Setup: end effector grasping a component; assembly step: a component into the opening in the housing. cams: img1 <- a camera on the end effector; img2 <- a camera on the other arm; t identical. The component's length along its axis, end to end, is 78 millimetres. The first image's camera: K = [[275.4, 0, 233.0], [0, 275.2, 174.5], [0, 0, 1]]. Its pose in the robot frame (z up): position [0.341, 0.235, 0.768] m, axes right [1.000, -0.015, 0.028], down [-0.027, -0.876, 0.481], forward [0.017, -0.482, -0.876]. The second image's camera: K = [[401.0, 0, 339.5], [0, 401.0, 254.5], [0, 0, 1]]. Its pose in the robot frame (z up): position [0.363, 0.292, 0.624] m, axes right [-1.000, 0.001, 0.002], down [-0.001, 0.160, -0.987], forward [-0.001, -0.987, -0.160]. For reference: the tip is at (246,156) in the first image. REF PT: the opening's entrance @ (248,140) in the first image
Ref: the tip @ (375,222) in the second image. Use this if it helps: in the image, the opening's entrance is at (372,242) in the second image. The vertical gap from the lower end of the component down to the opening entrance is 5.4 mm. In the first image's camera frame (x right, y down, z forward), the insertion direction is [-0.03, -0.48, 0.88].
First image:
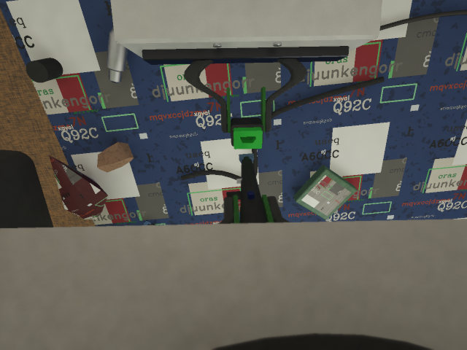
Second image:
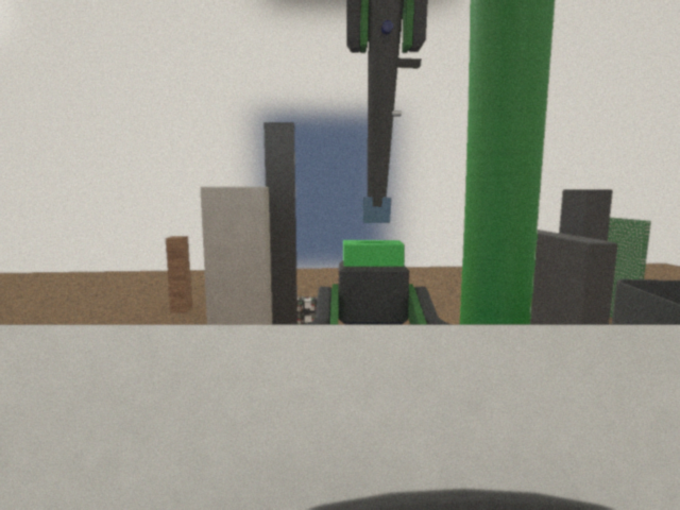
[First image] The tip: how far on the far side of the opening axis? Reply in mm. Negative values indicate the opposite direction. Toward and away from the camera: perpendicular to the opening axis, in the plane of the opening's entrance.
+8.0
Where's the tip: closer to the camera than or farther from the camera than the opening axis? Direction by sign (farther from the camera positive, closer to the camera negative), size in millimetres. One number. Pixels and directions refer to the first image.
+8.0
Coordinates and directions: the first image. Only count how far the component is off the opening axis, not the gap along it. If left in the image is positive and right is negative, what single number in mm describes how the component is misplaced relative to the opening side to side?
+2.9 mm
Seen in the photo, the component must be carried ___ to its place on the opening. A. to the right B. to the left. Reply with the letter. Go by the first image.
A
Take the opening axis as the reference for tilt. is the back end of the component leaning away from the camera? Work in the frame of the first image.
no
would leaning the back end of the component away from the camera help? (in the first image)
yes
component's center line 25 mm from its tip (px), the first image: (248,173)
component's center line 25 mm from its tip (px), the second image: (379,141)
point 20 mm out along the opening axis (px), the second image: (373,175)
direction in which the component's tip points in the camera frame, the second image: [-0.03, 0.98, 0.21]
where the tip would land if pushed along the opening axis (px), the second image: (375,239)
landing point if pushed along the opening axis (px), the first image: (245,152)
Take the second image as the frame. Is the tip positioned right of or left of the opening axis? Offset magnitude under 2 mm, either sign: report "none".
none
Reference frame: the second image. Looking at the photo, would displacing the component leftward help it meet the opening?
Yes
